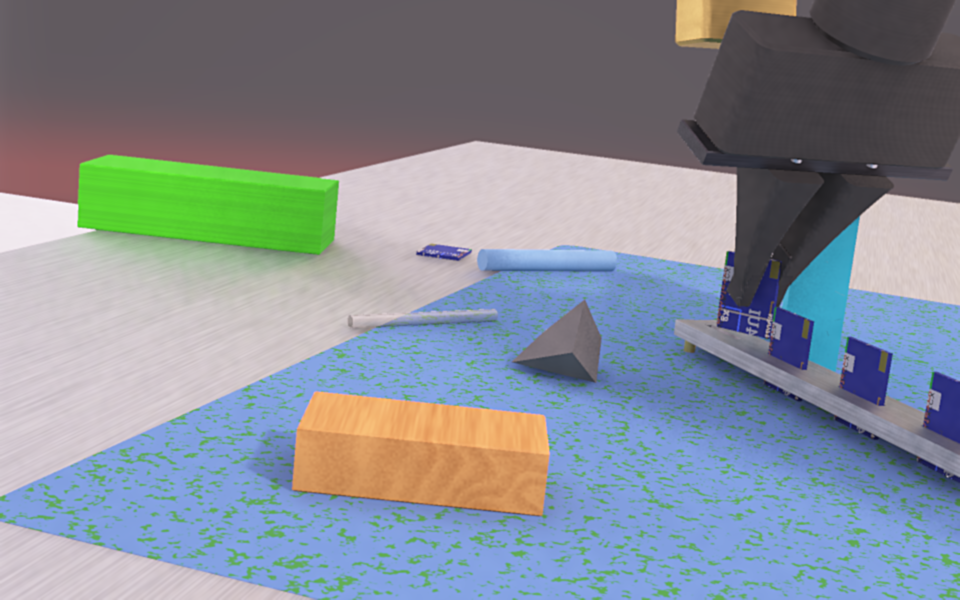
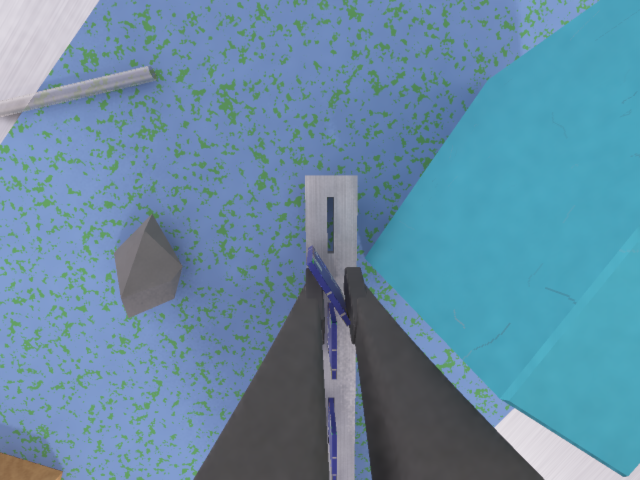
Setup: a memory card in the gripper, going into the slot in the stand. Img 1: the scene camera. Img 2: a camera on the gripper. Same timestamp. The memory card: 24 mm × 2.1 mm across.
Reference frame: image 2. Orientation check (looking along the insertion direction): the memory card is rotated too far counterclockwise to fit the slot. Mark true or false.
True
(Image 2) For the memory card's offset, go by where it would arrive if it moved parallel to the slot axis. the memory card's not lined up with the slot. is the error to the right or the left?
to the left
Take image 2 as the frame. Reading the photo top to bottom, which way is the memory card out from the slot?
Toward the bottom
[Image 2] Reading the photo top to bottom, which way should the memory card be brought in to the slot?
Toward the top
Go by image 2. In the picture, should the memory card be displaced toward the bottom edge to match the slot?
No
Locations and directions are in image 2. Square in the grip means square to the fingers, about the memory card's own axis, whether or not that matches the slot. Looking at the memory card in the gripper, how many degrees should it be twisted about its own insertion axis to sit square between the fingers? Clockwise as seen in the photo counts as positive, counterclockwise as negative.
32°
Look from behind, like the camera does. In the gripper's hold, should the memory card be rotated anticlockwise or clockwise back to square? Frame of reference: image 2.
It should be rotated clockwise by 32 degrees.
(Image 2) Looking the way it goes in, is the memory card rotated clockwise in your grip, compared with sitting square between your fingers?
No
